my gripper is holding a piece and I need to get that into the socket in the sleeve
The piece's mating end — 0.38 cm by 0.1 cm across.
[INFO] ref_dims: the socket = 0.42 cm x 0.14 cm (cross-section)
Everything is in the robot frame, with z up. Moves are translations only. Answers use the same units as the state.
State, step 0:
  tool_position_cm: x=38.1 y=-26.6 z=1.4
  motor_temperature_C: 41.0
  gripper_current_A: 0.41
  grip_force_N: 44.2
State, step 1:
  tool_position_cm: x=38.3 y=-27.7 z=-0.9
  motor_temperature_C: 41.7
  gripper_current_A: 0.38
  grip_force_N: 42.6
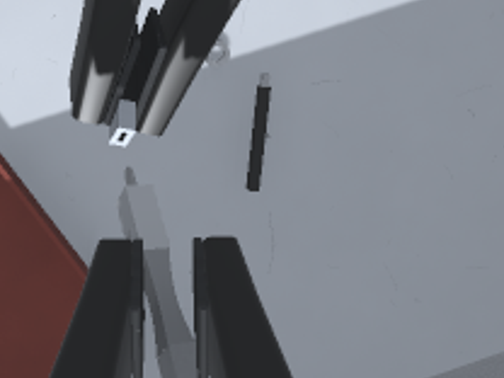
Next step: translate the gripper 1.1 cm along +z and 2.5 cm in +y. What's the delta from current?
x=0.0 y=2.5 z=1.1

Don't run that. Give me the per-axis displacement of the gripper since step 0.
x=0.2 y=-1.1 z=-2.3
